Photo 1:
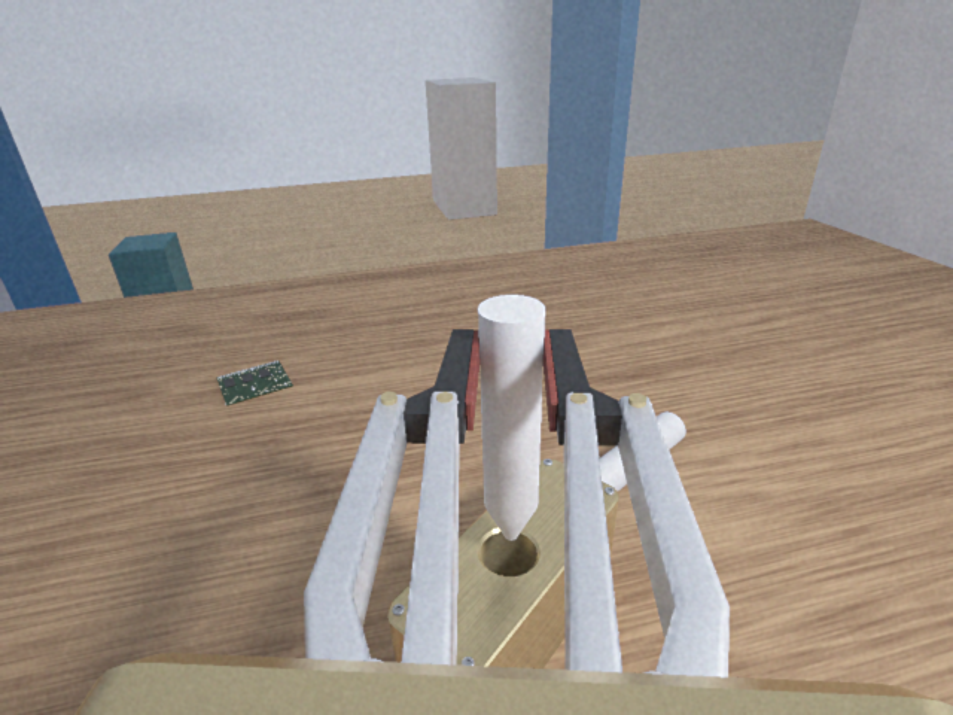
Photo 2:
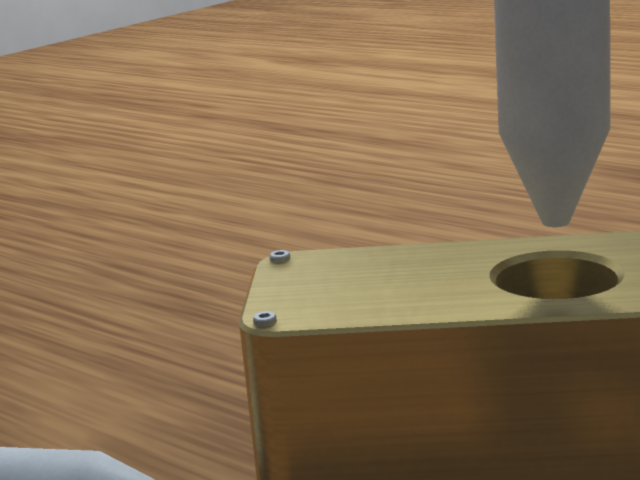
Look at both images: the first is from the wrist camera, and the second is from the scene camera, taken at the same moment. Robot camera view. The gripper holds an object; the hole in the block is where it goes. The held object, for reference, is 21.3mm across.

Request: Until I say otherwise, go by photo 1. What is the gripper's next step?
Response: It's lined up and straight, so guide it straight in.
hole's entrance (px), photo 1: (508, 550)
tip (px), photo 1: (510, 535)
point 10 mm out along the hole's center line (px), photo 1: (508, 534)
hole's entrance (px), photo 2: (556, 273)
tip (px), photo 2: (555, 222)
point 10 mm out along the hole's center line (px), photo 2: (555, 226)
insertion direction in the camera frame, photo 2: [0.08, 0.94, 0.33]
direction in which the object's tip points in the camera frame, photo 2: [0.08, 0.94, 0.33]
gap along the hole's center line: 10 mm
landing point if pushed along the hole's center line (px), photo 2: (556, 271)
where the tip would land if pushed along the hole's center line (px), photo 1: (510, 552)
